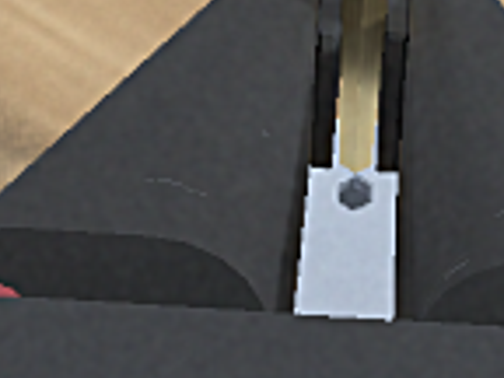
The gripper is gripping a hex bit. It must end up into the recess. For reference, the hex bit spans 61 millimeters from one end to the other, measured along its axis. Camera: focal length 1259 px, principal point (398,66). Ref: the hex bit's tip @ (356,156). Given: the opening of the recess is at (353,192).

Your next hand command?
It's lined up and straight, so guide it straight in.
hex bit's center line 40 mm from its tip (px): (363,18)
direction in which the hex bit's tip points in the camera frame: [-0.05, 0.37, 0.93]
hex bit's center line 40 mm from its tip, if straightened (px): (365,16)
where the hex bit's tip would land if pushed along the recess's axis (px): (353,192)
